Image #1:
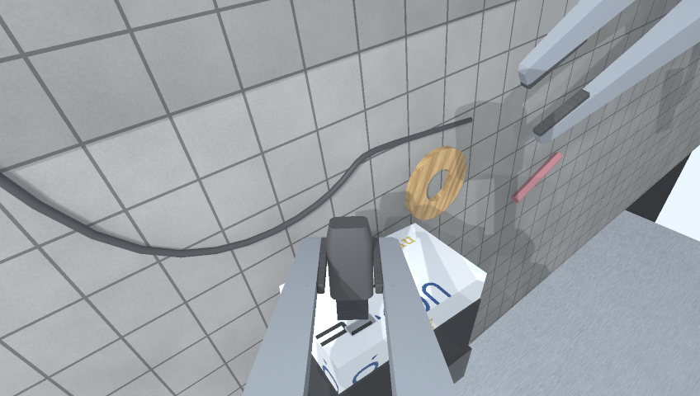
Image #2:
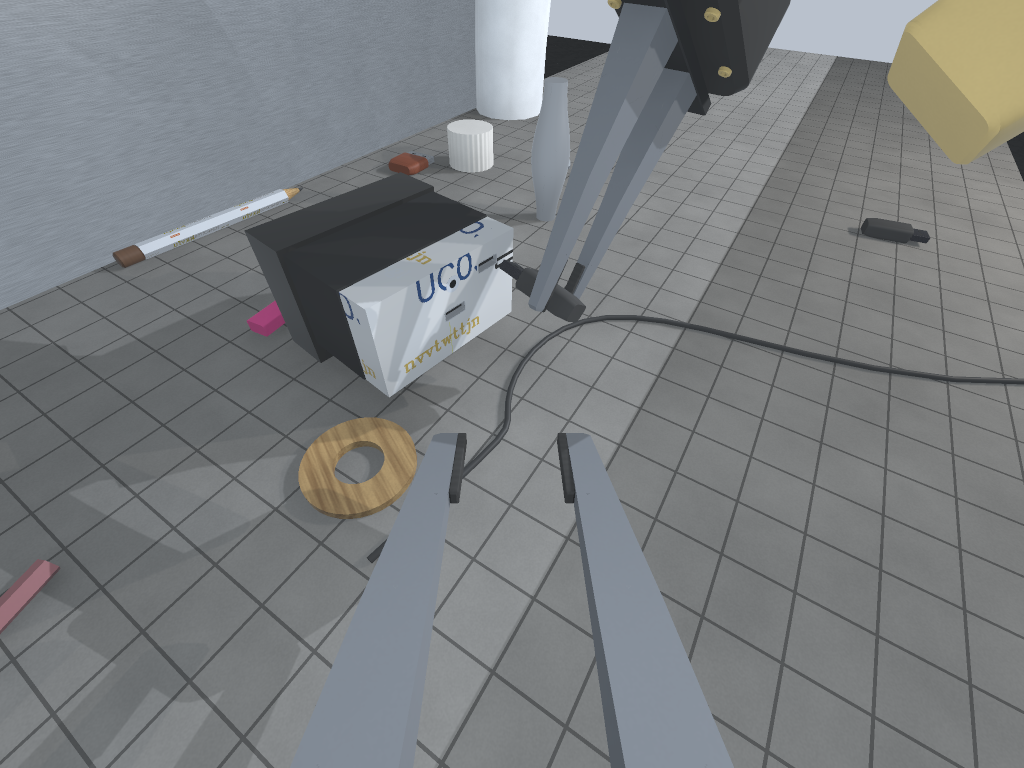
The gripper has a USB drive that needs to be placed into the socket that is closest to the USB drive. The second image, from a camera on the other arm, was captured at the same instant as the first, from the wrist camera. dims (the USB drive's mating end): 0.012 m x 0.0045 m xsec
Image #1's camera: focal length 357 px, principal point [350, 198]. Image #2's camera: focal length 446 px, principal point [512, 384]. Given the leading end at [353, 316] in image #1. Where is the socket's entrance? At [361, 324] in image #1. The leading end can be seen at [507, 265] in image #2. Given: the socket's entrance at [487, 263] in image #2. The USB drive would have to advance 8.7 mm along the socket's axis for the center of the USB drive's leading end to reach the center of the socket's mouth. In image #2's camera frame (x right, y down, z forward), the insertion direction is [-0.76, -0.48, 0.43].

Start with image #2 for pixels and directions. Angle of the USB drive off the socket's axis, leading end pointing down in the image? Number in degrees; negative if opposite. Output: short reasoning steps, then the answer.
Leading end at [507, 265]
30 mm back along its center line: [556, 299]
If it were straight, that would be at [559, 290]
The difference has a component of 9.3 px down in the image
At about 2.34 px/mm, that's 9.3 / 2.34 = 4.0 mm
Its back end leans asin(4.0 / 30) = 8° that way, so its leading end points up in the image
Answer: -8
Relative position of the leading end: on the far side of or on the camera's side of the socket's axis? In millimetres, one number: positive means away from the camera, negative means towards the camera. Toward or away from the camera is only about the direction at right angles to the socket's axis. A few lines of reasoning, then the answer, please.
Image #2: leading end at [507, 265], socket at [487, 263]
Image #1: leading end at [353, 316], socket at [361, 324]
Let g be the gap along the axis, d the offset away from image #2's camera, and s the offset downward in image #2
s ≈ -3.2 mm
In image #2 it looks 8.8 mm out along the axis: 0.81 g + 0.59 d + 0.01 s = 8.8
In image #1 it looks -3.2 mm across the axis (right is positive): -1.0 d + 0.04 s = -3.2
Solving: g = 8.7 mm, d = 3.1 mm
Answer: 3.1
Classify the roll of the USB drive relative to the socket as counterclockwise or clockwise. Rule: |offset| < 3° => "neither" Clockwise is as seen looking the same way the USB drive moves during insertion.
Clockwise
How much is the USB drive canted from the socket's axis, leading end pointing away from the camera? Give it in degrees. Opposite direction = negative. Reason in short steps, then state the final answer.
If it were straight, the USB drive would be seen about 57° from end-on
It's seen about 60° from end-on
Its back end leans 60 - 57 = 3° away from the camera, so its leading end points towards the camera
Answer: -3
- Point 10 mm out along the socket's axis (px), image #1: [361, 307]
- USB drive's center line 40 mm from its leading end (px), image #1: [348, 225]
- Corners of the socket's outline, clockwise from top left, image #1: [345, 327], [369, 313], [376, 321], [352, 336]
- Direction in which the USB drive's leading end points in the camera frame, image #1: [0.04, 0.91, 0.42]
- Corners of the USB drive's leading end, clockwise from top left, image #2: [503, 259], [516, 263], [511, 271], [498, 267]
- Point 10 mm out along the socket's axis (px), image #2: [503, 271]
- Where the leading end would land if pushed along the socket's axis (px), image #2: [493, 258]
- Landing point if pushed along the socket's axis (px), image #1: [352, 330]
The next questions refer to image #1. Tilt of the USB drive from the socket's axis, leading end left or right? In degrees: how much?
Right, 3°
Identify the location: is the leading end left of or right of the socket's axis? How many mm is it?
Left, 3.2 mm
